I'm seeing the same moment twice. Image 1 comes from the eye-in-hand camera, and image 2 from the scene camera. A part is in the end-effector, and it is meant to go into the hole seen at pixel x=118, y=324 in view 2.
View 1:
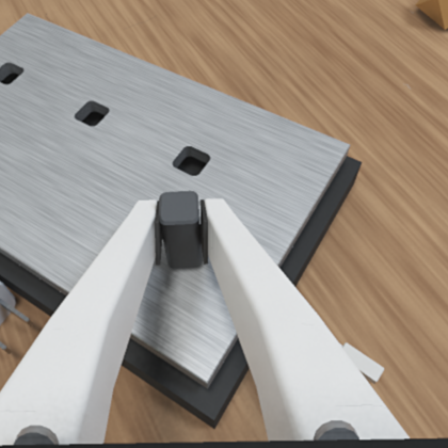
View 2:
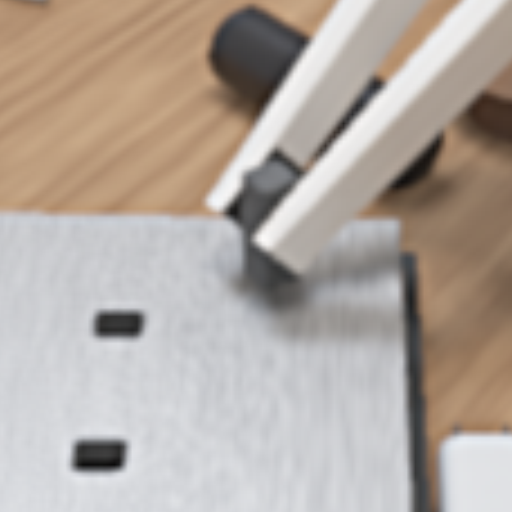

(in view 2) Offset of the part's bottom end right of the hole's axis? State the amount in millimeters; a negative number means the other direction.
39.8
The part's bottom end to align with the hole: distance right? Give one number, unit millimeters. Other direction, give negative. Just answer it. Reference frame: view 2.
-39.8
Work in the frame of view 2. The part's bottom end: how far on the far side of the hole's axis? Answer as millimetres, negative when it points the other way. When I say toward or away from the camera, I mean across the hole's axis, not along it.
18.9
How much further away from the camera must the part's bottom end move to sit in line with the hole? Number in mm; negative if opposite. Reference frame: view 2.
-18.9
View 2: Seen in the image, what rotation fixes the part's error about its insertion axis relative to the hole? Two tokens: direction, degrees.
clockwise 34
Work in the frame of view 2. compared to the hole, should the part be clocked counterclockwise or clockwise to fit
clockwise
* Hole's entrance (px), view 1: [191, 160]
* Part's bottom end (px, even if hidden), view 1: [184, 253]
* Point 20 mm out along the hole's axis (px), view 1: [188, 129]
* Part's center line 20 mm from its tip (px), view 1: [181, 225]
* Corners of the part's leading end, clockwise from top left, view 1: [169, 240], [199, 239], [200, 266], [169, 267]
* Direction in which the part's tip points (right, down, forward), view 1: [0.08, 0.57, 0.82]
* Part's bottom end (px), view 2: [272, 274]
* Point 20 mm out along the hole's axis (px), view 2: [115, 259]
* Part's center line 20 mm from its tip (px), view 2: [270, 212]
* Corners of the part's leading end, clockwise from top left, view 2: [243, 271], [278, 258], [300, 278], [265, 291]
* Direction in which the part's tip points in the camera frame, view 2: [-0.09, 0.81, 0.58]
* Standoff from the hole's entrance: 1.4 mm
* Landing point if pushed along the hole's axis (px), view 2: [272, 279]
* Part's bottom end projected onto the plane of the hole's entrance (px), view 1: [184, 255]
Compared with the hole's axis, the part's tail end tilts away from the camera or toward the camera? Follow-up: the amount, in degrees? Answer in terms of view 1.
Away, 1 degree
